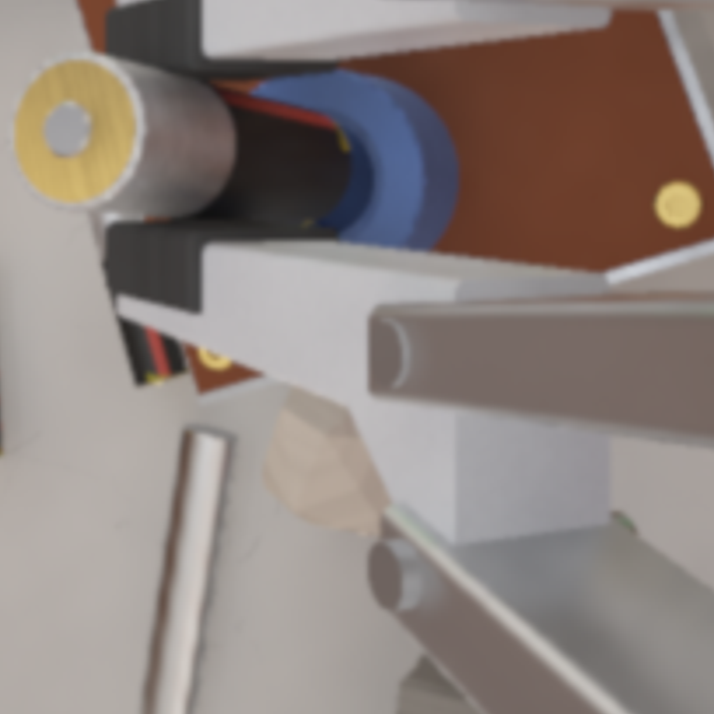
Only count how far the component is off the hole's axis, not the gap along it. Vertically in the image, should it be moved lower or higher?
Lower
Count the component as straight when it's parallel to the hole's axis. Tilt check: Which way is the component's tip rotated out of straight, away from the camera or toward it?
The tip is rotated 4° toward the camera.
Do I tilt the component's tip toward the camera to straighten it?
No.
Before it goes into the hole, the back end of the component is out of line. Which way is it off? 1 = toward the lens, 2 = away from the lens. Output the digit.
2
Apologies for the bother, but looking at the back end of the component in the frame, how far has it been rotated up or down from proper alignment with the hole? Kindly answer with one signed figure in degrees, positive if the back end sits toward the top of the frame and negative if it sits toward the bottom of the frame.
+4°
